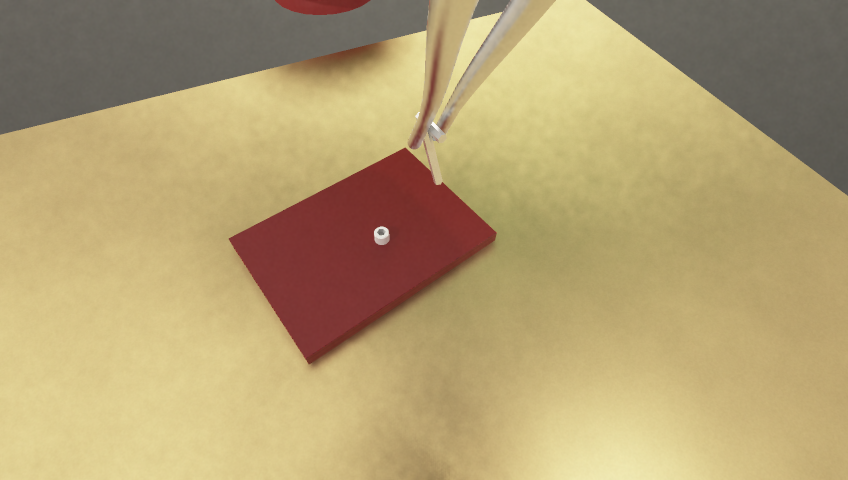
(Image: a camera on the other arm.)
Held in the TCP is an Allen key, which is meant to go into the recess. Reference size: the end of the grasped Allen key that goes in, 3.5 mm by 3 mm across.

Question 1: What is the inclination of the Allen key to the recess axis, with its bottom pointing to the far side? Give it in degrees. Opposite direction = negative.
5
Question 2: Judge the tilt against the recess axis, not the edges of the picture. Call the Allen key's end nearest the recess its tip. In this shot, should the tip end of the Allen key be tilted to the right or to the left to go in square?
It should be tilted to the left.
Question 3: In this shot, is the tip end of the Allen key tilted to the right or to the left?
It's tilted to the right.
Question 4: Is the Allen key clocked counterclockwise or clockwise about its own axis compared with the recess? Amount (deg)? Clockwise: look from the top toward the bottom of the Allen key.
Unclear from this view: somewhere between 22° clockwise and 16° counterclockwise. A closer look or another angle would help.
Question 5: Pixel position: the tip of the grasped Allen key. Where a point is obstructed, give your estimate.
(438, 182)
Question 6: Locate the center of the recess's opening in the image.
(381, 232)
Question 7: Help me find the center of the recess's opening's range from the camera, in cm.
20.5 cm
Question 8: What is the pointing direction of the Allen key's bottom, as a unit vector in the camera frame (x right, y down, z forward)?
[0.18, 0.50, 0.85]
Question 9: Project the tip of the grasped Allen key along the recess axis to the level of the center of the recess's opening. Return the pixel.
(435, 232)
